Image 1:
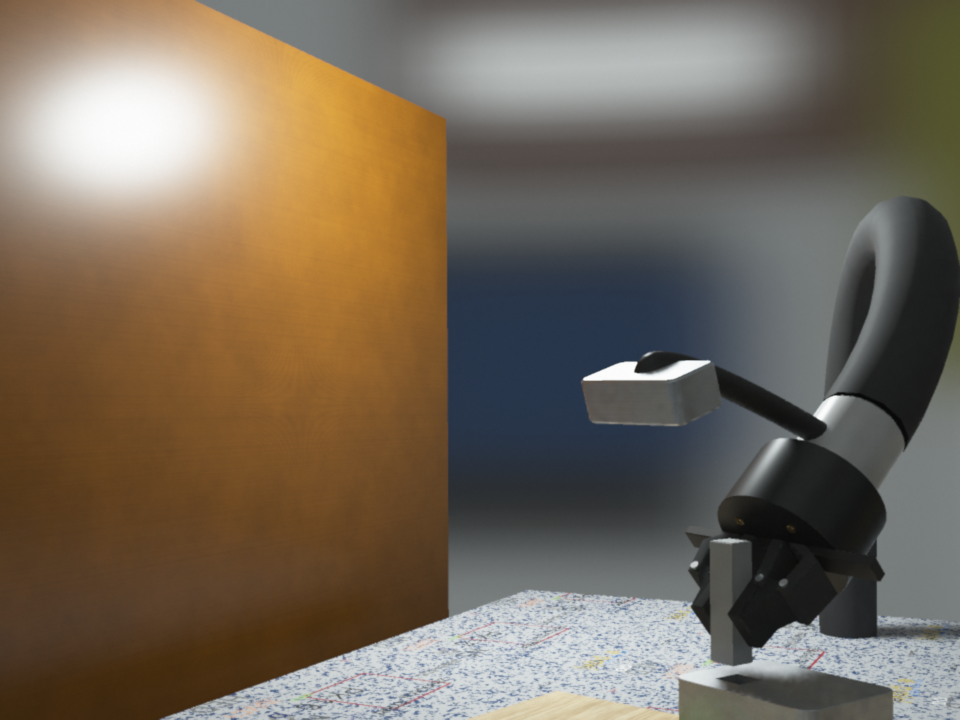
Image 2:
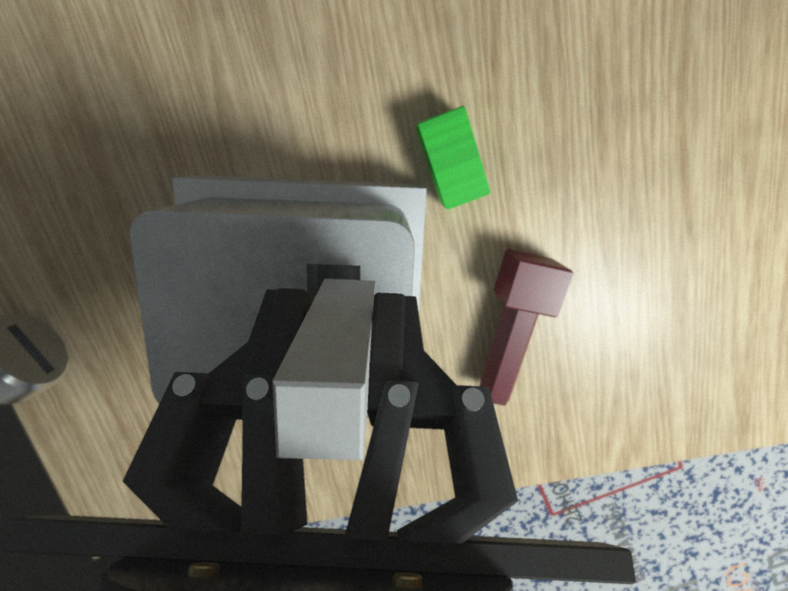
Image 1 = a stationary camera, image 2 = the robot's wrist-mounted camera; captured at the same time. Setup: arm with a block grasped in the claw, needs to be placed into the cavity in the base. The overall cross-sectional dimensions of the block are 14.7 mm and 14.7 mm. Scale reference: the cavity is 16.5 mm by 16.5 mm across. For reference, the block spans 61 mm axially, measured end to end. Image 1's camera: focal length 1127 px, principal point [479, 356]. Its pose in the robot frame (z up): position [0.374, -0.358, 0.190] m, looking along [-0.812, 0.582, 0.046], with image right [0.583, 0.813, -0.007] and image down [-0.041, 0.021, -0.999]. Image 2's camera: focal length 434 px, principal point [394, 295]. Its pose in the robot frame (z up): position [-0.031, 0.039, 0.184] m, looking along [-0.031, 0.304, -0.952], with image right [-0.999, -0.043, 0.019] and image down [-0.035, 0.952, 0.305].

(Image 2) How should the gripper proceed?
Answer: Move the block 5.9 mm left. Then guide it straight in.

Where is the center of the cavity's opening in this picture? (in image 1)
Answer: [738, 679]

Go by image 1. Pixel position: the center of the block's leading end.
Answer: [731, 662]

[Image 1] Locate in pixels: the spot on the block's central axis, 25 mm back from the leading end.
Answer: [731, 612]

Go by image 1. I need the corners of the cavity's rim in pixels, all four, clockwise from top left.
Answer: [714, 678], [737, 673], [762, 679], [740, 684]

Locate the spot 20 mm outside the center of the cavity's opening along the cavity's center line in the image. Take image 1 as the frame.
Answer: [737, 638]

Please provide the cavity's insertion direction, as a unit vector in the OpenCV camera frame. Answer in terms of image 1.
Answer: [0.01, 1.00, -0.05]

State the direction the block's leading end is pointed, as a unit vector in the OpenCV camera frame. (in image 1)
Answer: [0.00, 1.00, -0.04]

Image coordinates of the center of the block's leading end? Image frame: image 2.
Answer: [349, 302]

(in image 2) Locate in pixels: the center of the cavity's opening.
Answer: [333, 290]

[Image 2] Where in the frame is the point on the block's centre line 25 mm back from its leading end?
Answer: [341, 336]

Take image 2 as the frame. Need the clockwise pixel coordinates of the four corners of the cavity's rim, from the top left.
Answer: [306, 263], [360, 265], [359, 315], [307, 314]

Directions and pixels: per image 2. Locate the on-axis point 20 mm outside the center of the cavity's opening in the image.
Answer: [325, 312]

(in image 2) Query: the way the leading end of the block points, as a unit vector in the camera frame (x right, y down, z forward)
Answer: [-0.01, -0.31, 0.95]

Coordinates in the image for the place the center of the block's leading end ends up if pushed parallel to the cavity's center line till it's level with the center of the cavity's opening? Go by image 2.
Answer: [351, 295]

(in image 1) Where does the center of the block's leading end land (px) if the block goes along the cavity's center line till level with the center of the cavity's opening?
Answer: [731, 676]

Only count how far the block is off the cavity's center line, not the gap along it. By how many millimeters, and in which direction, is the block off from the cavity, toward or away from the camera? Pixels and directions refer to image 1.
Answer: 4.9 mm away from the camera

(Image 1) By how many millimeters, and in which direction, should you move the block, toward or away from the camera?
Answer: 4.9 mm toward the camera
